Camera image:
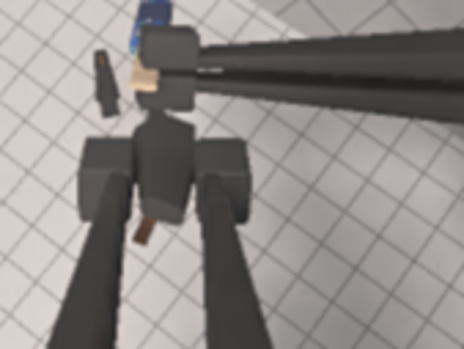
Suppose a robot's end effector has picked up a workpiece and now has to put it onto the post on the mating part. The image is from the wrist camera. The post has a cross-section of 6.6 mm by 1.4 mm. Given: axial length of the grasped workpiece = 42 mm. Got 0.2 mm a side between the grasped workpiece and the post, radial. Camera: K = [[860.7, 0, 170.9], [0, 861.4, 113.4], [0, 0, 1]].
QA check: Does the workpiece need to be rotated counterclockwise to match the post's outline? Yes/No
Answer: Yes
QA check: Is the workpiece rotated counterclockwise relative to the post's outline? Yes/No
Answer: No
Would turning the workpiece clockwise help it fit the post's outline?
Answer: No.
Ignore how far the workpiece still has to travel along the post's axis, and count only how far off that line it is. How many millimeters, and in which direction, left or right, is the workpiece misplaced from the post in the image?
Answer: 6.8 mm, right
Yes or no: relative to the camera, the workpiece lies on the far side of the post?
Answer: Yes
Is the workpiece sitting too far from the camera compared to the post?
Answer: Yes
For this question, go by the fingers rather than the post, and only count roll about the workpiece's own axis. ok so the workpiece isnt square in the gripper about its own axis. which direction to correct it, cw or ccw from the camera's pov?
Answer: ccw
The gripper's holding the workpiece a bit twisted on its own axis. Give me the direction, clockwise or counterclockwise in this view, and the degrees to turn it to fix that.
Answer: Counterclockwise, 22°
